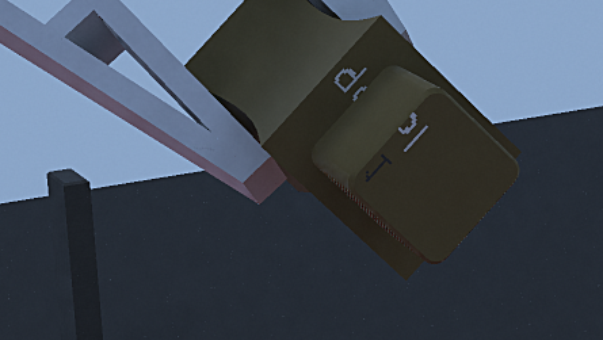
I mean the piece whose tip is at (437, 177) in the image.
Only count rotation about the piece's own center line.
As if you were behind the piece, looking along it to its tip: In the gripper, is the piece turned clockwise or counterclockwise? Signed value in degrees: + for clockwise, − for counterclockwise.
5

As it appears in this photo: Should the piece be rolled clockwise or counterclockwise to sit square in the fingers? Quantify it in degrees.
5 deg clockwise
